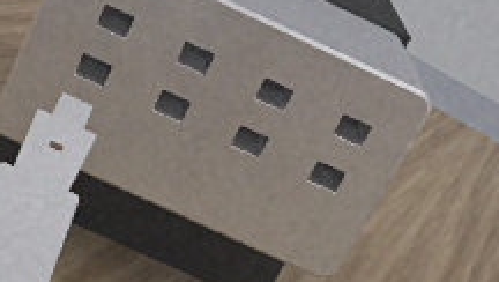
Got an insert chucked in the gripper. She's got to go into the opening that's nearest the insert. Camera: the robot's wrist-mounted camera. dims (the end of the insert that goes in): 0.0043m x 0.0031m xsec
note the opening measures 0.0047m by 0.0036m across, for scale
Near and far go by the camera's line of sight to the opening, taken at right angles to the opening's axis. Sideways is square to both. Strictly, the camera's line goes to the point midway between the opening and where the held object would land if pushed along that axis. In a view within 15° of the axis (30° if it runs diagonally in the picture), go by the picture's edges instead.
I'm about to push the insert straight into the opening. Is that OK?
Yes. It's lined up and straight, so guide it straight in.
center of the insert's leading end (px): (73, 109)
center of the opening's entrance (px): (93, 70)
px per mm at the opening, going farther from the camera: 6.4
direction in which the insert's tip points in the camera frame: [0.07, -0.33, 0.94]
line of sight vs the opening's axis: 18.8°
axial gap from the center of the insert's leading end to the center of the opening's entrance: 18.0 mm
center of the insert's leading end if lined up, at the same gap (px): (74, 109)
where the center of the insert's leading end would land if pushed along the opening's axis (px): (93, 69)
